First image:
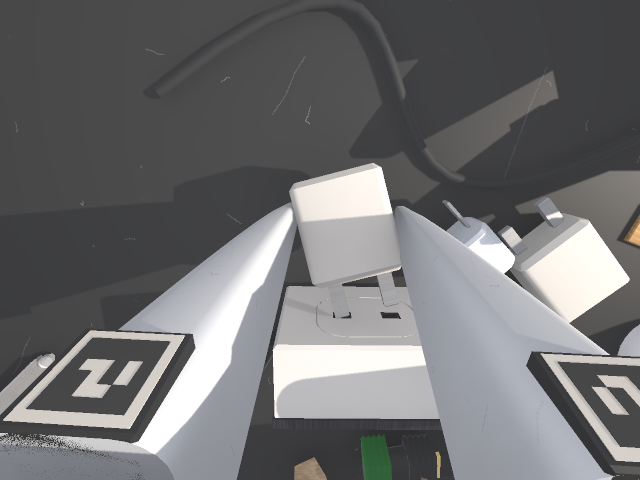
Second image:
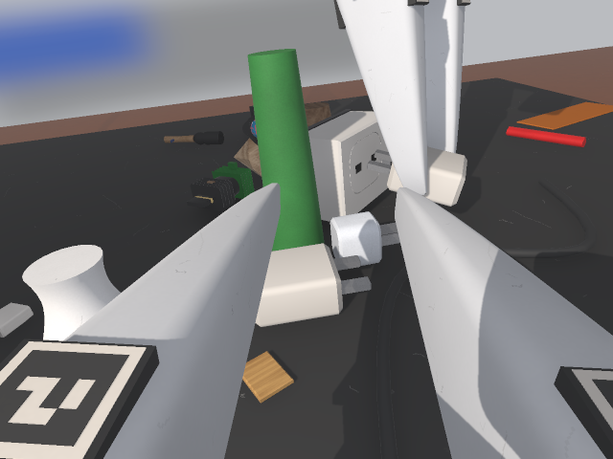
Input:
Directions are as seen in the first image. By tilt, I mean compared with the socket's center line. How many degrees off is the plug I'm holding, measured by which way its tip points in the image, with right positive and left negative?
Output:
17°
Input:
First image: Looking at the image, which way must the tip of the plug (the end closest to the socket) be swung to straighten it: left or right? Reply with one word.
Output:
left
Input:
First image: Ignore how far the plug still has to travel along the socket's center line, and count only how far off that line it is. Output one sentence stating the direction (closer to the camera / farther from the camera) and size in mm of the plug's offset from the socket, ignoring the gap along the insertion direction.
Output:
The plug is 3.4 mm closer to the camera.
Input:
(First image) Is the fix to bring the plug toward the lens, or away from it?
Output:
Away from the lens, 3.4 mm.
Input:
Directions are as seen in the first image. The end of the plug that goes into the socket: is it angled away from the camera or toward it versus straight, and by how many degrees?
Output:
Toward the camera, 12°
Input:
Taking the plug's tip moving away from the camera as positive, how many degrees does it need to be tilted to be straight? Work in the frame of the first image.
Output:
12°
